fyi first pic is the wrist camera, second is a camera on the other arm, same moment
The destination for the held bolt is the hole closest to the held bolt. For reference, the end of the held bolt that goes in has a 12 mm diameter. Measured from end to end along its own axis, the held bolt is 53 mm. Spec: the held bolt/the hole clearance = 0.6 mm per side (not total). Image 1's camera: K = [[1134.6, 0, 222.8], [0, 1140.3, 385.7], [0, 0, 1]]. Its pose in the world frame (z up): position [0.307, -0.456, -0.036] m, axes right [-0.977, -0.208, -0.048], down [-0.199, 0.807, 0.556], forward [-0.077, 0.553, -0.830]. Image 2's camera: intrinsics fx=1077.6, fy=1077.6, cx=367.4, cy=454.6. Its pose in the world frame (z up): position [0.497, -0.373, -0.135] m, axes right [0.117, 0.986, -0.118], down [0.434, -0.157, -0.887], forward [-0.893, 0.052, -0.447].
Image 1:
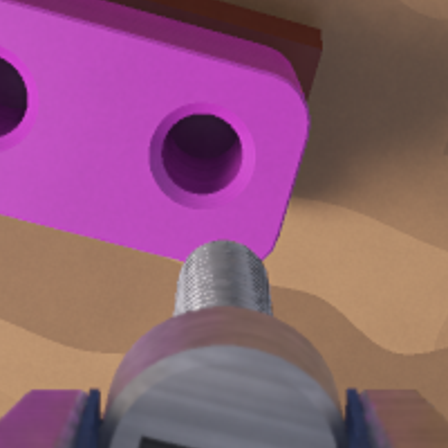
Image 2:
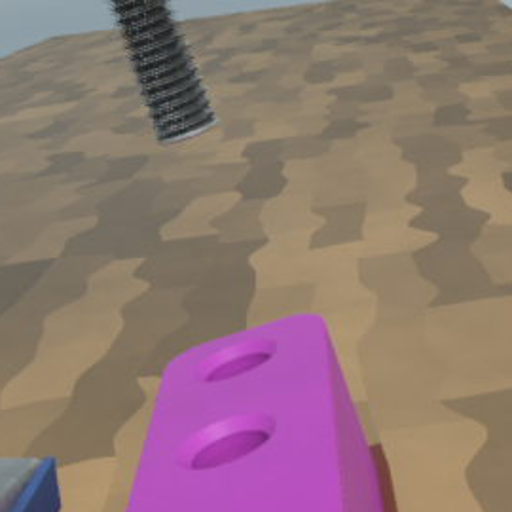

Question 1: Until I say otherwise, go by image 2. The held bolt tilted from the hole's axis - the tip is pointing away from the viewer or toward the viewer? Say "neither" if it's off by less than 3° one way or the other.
neither
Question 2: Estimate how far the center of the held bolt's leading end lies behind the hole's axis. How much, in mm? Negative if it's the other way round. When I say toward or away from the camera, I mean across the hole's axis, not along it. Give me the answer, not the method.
4.2
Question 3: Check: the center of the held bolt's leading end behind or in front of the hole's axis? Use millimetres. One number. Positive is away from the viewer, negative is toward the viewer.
4.2
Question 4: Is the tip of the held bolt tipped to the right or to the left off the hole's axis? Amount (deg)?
0°
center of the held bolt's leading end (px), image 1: (223, 281)
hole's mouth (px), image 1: (202, 157)
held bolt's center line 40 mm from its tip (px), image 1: (223, 410)
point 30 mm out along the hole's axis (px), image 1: (198, 204)
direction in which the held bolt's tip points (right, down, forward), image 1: [0.00, -0.40, 0.92]
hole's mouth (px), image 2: (235, 359)
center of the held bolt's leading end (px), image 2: (188, 134)
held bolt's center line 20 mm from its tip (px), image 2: (144, 18)
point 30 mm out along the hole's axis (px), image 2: (175, 209)
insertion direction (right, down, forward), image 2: [0.30, 0.85, 0.44]
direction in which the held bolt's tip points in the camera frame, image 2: [0.30, 0.85, 0.44]
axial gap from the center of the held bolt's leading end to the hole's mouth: 40.7 mm
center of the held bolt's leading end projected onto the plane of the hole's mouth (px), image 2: (267, 340)
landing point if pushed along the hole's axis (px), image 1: (223, 202)
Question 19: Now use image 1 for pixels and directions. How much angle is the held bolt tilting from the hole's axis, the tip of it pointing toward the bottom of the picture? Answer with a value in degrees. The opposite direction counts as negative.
0
